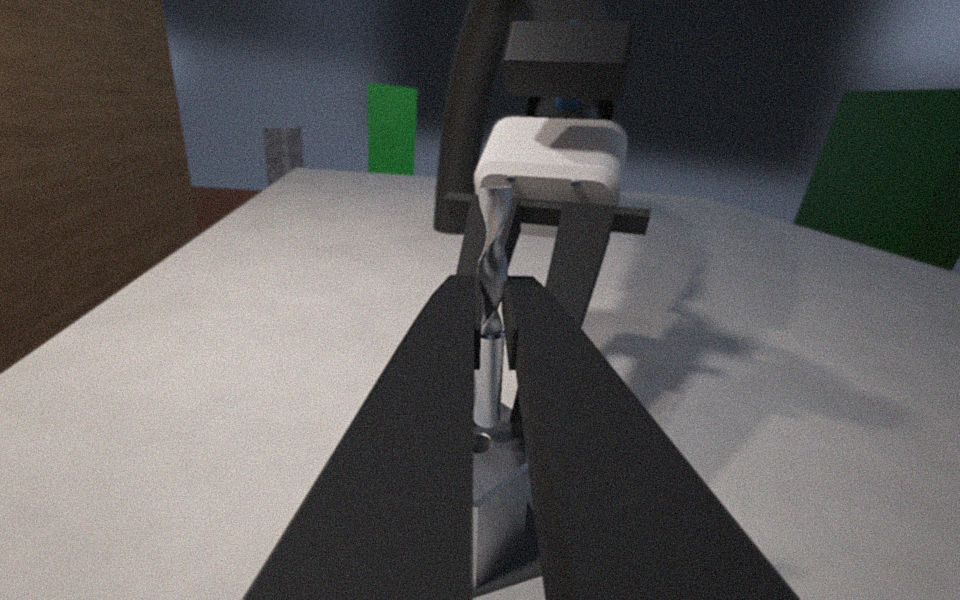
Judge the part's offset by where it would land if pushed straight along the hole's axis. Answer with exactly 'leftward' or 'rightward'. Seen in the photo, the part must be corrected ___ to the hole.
leftward

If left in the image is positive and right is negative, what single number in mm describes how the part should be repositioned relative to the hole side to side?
+3 mm

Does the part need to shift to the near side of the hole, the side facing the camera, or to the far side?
near
